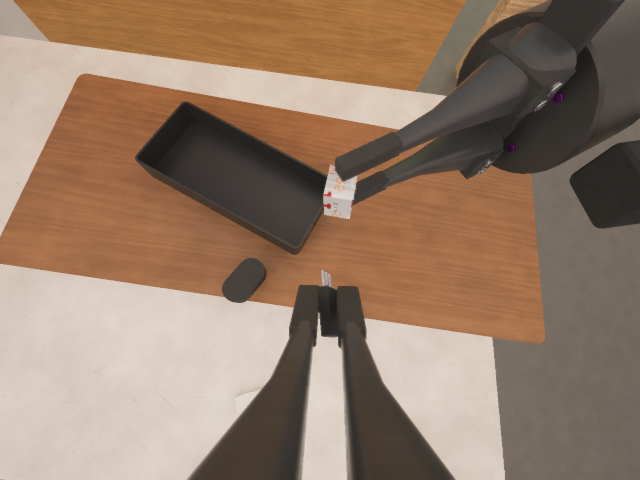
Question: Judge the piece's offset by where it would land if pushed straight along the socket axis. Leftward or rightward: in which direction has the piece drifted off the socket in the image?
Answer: Rightward

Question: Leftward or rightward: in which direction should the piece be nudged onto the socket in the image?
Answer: Leftward

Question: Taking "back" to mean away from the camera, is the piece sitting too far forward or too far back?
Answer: too far back

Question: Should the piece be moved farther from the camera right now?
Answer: No

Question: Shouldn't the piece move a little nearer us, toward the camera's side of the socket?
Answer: Yes

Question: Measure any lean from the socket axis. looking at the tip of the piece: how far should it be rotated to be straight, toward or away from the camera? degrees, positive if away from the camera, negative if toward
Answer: -4°

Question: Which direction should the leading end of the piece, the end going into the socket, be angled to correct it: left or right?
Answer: right

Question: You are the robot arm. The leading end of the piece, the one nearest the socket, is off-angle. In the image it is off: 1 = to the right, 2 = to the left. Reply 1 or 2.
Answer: 2

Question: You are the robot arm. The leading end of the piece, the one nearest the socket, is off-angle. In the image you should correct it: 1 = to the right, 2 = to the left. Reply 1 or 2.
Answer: 1
